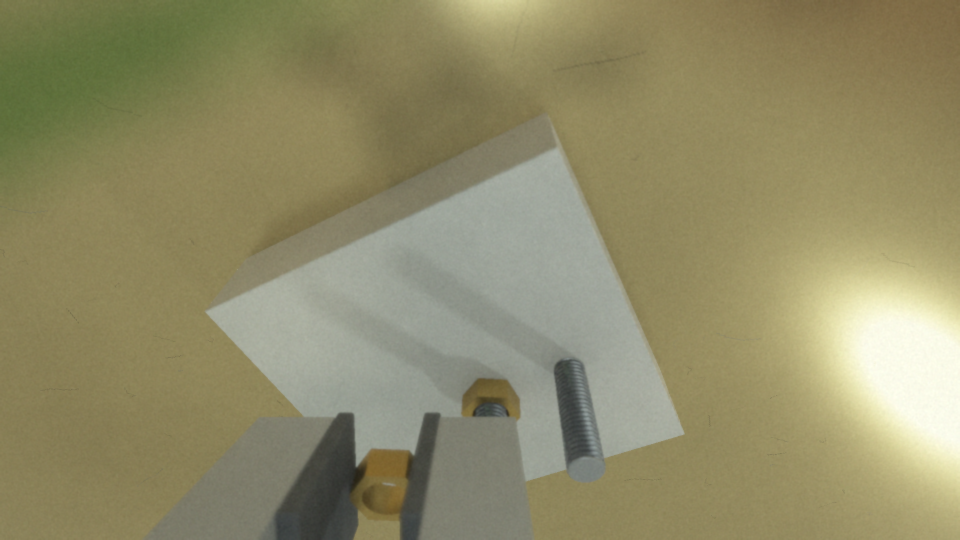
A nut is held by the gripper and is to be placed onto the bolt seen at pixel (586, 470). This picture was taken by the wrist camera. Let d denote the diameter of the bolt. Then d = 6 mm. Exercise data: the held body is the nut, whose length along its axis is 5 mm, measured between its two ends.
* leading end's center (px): (391, 470)
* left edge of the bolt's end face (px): (567, 470)
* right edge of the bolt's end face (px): (605, 471)
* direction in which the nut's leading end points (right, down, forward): [0.00, -0.50, 0.87]
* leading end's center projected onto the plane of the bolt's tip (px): (391, 468)
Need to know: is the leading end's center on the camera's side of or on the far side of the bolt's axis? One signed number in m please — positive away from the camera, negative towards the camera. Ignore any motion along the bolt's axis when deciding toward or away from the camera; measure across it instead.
0.000
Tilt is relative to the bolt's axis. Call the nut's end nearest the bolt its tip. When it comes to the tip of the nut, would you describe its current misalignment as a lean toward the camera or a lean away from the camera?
Away
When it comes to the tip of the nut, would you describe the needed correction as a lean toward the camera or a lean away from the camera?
Toward
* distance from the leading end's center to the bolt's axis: 0.029 m
